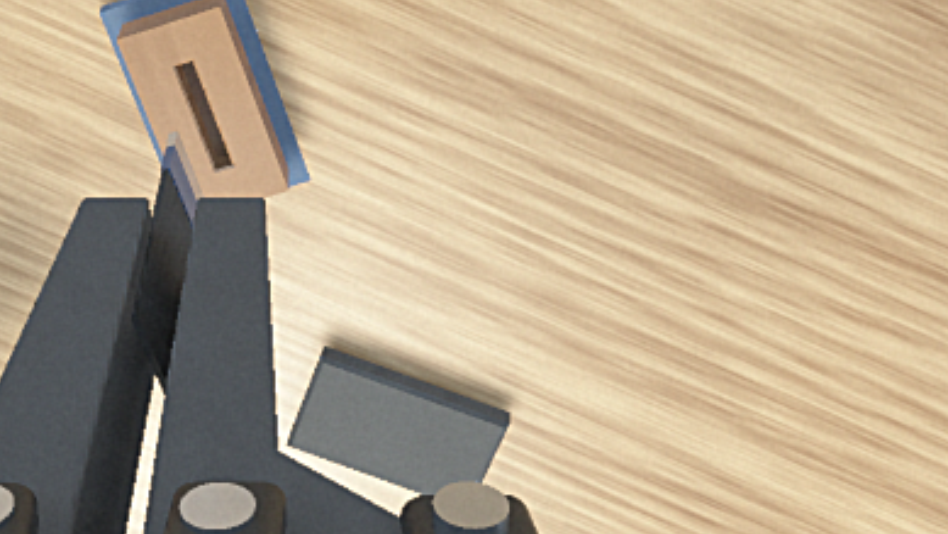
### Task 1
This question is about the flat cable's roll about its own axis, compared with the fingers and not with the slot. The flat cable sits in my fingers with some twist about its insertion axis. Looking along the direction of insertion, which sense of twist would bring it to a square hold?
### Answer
Clockwise
